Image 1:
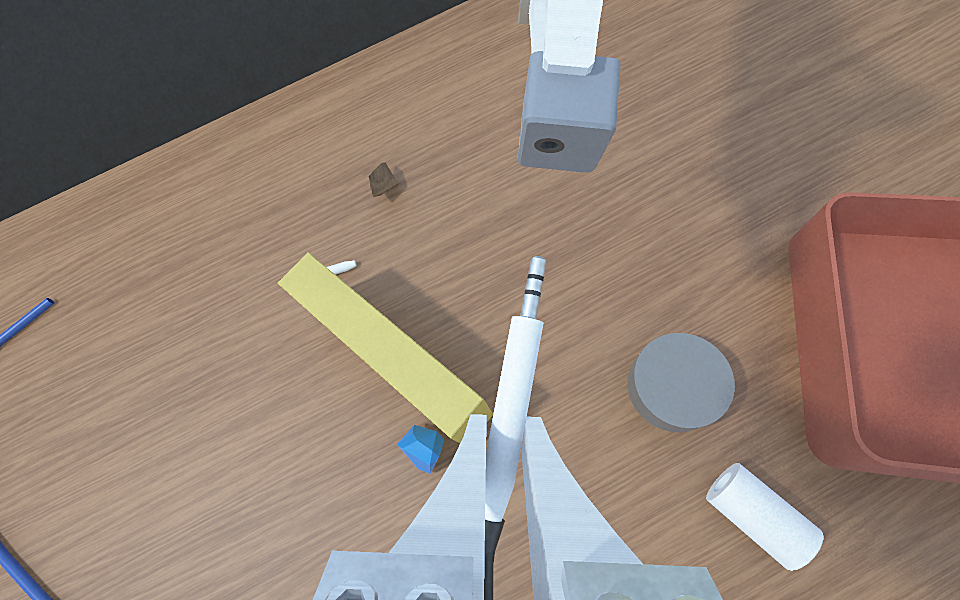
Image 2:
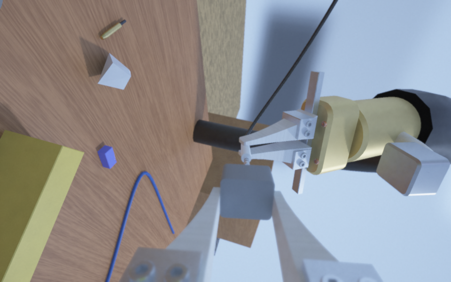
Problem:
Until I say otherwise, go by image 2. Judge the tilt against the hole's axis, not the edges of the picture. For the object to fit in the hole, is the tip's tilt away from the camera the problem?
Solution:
No
